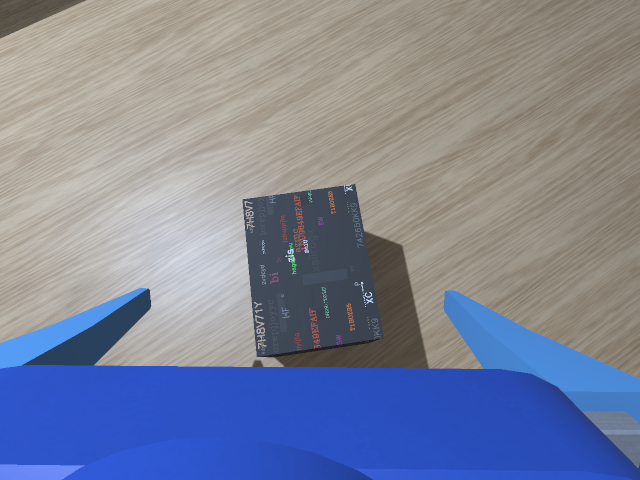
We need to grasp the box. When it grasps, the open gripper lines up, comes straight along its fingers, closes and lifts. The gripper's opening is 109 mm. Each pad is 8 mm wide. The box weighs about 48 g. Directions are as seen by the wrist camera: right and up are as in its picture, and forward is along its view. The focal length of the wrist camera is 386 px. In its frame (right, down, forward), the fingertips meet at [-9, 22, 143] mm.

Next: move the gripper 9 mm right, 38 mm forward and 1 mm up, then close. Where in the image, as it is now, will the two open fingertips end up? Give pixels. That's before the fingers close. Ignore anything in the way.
[204, 283] and [437, 285]

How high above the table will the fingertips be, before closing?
35 mm

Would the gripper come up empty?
No.

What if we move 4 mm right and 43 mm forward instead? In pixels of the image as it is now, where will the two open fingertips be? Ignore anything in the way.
[197, 284] and [422, 285]

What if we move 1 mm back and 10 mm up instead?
[149, 270] and [445, 272]
